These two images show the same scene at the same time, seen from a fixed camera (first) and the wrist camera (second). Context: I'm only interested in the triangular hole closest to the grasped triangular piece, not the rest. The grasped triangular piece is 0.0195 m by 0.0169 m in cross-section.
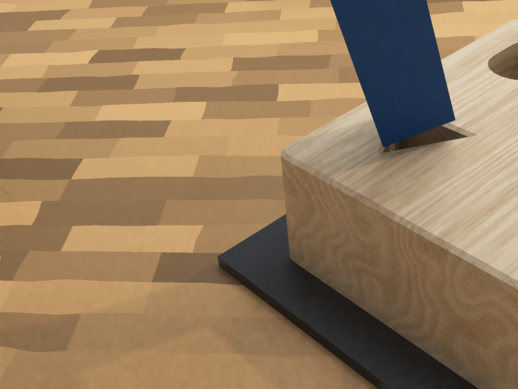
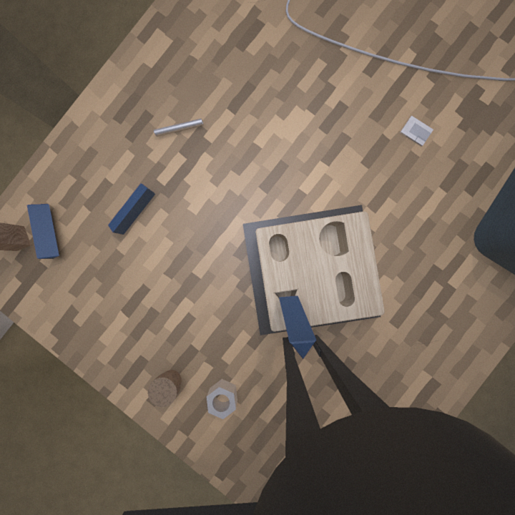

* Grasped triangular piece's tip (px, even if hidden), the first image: (413, 122)
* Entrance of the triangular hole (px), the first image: (417, 129)
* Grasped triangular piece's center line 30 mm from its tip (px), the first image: (387, 36)
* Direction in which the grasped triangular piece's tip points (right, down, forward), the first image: [0.36, 0.60, 0.71]
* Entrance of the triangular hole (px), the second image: (287, 298)
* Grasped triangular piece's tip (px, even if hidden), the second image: (288, 300)
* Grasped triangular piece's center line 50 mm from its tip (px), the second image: (298, 333)
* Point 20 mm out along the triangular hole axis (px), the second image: (289, 301)
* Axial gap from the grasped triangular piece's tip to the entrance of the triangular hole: 3 mm
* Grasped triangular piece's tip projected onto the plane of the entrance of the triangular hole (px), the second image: (287, 300)
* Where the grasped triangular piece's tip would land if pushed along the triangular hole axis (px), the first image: (413, 133)
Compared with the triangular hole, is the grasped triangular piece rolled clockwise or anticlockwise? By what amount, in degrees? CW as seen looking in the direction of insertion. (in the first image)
Clockwise, 4.4 degrees
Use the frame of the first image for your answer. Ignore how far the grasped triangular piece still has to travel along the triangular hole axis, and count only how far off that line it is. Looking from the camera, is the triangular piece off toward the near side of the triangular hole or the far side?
Near side
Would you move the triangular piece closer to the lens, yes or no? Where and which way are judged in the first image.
No
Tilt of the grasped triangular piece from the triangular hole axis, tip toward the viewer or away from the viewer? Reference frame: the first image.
Away
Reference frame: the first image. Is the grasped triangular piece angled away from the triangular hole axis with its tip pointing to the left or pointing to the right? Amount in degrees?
Right, 13.0 degrees
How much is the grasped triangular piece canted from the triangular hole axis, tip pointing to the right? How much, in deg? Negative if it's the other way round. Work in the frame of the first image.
13.0
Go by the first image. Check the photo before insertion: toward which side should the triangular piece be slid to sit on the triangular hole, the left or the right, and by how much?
The right, 1 mm
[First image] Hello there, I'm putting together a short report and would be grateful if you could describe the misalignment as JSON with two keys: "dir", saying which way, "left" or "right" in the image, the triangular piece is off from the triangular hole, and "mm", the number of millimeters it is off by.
{"dir": "left", "mm": 1}
